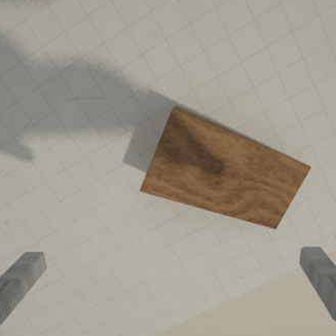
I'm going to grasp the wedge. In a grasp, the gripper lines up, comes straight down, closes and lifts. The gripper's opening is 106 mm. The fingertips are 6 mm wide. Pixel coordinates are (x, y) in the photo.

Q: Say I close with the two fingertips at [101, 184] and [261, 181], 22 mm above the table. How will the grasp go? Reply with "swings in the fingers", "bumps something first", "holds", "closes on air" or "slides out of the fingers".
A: slides out of the fingers
